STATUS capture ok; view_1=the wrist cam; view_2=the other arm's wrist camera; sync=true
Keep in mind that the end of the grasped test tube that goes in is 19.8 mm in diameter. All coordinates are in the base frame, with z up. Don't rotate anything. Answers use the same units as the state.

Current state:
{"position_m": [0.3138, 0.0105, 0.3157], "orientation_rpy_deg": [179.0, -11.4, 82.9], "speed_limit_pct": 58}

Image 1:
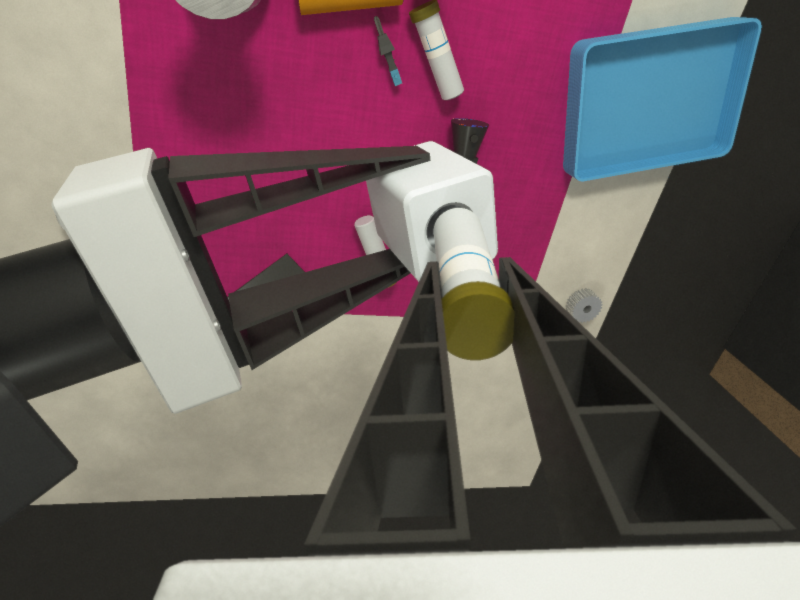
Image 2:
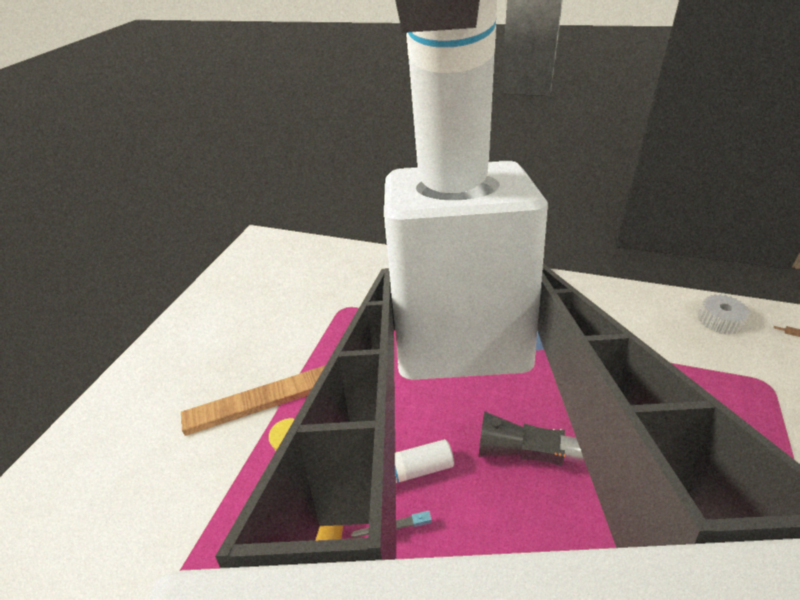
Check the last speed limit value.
58%
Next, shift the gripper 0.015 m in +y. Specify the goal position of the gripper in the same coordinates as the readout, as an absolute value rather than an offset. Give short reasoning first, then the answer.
Now at [0.3138, 0.0105, 0.3157]
Move by [0.0000, 0.0150, 0.0000]
x: 0.3138 + 0.0000 = 0.3138
y: 0.0105 + 0.0150 = 0.0255
z: 0.3157 + 0.0000 = 0.3157
So: [0.3138, 0.0255, 0.3157]
